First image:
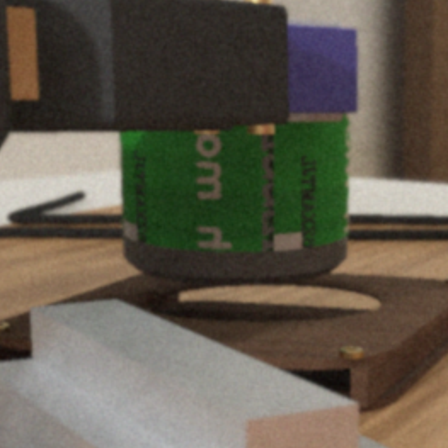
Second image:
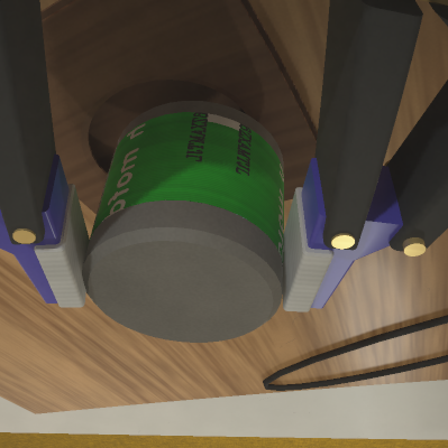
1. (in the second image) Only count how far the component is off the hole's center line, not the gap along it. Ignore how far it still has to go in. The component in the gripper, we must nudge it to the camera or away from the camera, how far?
Away from the camera, 1.2 mm.

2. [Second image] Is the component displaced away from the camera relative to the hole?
No

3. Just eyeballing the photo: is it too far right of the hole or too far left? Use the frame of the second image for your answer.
It's too far right.

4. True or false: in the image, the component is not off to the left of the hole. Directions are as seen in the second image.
True

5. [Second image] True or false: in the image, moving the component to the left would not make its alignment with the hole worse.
True

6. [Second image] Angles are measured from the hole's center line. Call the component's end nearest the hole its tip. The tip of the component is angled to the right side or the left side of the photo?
It is angled to the right side.

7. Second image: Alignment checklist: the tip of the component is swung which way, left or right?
right
